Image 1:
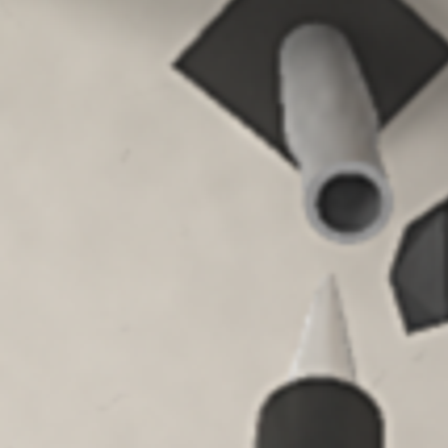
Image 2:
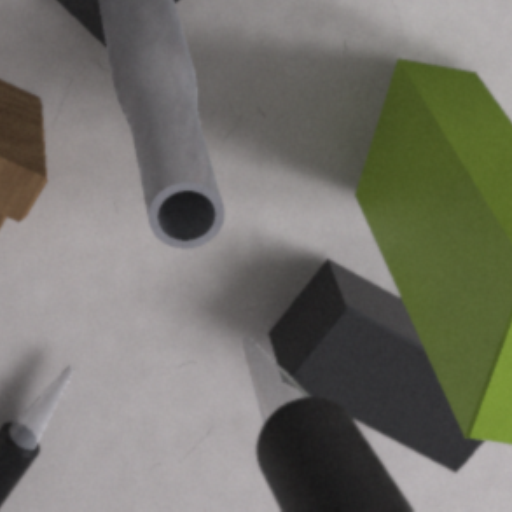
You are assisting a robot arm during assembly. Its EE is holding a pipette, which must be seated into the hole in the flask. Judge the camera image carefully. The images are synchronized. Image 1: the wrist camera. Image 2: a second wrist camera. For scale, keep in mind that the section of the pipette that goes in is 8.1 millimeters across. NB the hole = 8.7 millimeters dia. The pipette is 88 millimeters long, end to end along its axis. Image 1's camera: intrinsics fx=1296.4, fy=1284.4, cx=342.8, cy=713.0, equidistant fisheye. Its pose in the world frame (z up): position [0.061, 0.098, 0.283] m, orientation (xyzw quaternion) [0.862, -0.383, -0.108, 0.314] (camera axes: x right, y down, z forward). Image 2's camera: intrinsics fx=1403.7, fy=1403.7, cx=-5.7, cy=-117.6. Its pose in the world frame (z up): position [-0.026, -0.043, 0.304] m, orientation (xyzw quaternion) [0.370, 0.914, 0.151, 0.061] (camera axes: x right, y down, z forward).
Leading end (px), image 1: [328, 280]

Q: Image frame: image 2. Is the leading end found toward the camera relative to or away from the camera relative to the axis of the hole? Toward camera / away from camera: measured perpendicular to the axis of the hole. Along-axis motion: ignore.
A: Away

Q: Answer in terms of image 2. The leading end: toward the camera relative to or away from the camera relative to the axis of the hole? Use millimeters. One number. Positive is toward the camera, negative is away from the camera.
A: -1.0
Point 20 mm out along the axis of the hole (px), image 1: [359, 250]
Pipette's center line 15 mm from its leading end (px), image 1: [324, 359]
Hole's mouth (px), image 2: [186, 215]

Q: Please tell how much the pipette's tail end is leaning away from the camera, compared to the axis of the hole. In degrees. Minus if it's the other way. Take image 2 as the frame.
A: -10.3

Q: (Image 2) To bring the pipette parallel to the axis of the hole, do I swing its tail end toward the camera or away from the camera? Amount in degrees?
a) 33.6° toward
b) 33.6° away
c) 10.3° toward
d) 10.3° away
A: d
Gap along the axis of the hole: 30.0 mm
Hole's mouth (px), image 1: [348, 203]
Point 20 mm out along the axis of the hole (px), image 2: [205, 296]
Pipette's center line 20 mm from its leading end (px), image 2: [292, 420]
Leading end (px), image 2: [247, 343]

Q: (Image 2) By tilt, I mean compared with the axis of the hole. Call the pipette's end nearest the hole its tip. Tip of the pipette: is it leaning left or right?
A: Left.

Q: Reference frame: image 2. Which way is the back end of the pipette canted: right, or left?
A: It's canted right.
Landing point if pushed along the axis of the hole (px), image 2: [212, 215]
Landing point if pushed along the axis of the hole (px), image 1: [317, 204]
